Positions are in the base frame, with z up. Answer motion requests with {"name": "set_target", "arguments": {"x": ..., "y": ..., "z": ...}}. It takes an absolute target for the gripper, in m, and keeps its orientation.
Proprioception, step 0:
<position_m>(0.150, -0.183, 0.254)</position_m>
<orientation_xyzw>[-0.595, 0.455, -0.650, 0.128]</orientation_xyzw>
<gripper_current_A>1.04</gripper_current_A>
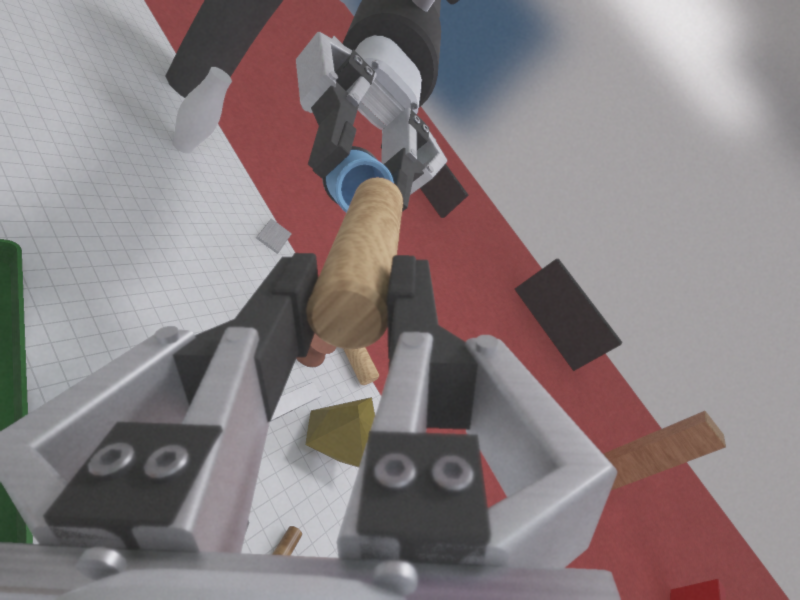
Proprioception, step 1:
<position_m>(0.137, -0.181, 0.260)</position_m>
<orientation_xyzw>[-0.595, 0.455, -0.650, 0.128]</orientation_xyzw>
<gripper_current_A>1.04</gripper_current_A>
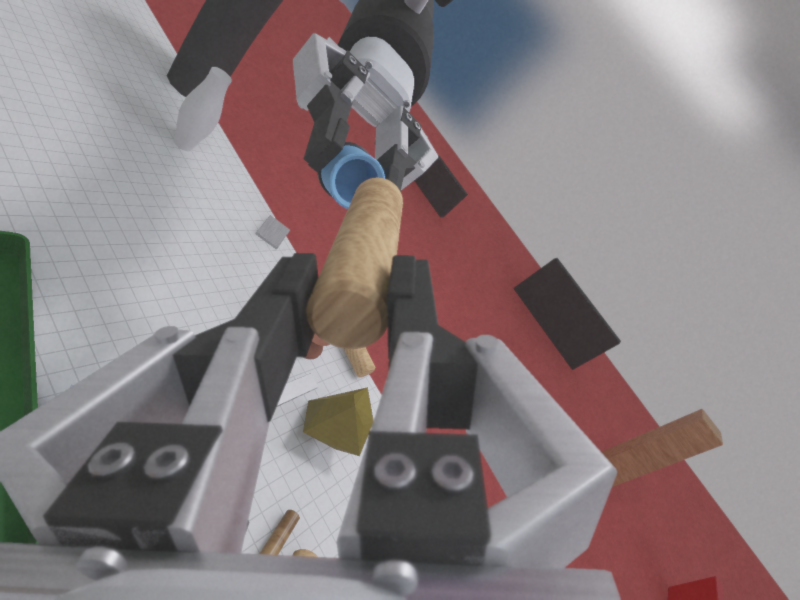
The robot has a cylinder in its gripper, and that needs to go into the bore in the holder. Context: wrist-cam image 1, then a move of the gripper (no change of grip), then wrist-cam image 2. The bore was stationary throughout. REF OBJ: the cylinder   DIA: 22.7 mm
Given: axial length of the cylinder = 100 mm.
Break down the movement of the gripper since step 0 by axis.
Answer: (-0.013, 0.002, 0.006)
